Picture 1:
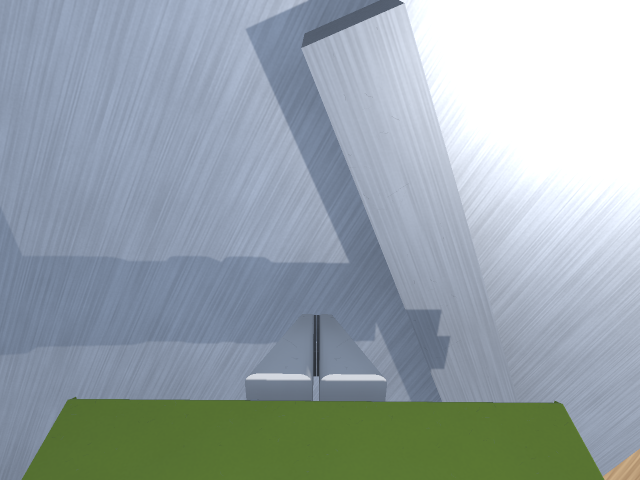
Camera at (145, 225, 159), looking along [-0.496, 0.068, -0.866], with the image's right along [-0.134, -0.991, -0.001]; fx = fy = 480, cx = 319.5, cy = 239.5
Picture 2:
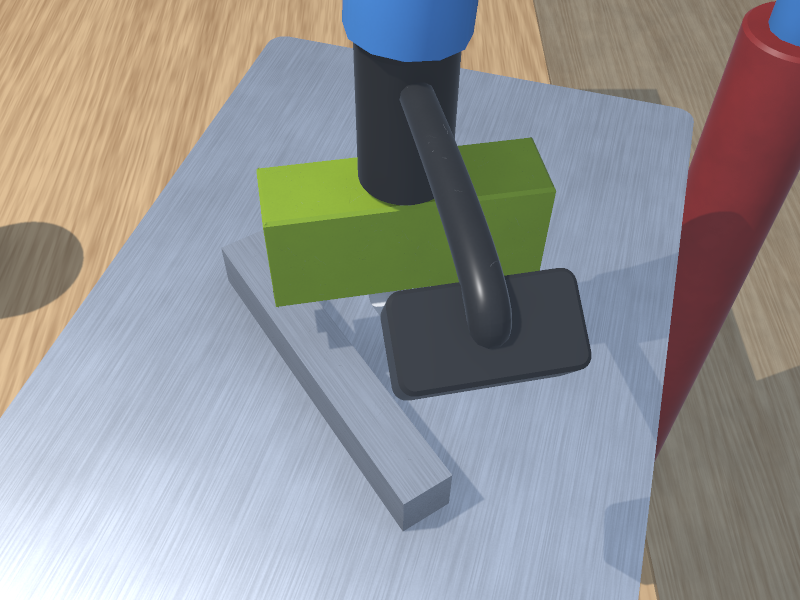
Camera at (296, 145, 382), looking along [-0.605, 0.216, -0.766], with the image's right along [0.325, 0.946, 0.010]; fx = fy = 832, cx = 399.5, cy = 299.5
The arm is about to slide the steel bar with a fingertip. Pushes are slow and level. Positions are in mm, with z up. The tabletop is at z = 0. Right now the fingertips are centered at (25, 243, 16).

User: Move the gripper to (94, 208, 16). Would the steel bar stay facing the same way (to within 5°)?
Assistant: No

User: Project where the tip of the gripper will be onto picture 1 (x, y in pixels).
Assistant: (397, 143)

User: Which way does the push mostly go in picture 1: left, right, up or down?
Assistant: up

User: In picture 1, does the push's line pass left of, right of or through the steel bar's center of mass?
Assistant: Left of it

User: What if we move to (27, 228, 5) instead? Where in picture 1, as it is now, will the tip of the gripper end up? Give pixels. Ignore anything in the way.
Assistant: (352, 300)

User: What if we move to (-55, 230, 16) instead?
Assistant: (367, 455)

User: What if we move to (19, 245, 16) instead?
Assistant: (315, 338)

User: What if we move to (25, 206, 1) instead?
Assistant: (408, 292)

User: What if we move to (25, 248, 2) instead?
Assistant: (306, 305)

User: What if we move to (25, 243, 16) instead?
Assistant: (317, 326)
